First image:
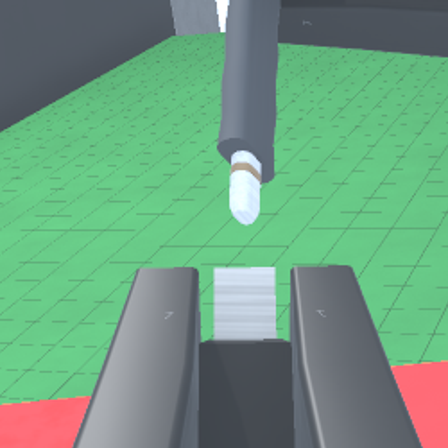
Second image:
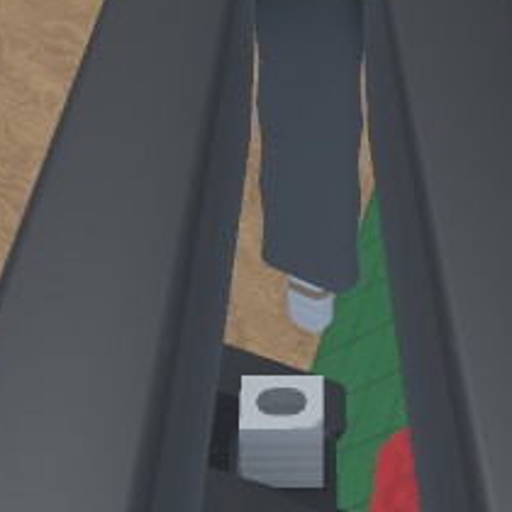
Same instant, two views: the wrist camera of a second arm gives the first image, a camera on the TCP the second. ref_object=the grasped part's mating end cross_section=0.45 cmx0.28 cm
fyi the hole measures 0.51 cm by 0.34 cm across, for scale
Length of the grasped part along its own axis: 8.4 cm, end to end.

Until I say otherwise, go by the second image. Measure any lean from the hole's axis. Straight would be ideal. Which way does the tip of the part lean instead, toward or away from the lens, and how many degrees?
Away from the lens, 3°

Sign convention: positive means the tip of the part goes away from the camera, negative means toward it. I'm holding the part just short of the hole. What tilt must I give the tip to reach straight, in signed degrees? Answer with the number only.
-3

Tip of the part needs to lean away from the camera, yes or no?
No

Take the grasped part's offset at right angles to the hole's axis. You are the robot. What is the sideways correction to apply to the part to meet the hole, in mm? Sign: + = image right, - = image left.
-2.9 mm

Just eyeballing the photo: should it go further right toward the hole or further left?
It should go further left.

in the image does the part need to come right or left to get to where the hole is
left

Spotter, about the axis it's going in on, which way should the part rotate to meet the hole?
Counterclockwise

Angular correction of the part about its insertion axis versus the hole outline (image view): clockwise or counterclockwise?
counterclockwise

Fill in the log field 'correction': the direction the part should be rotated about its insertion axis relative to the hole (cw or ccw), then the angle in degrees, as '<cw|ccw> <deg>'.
ccw 29
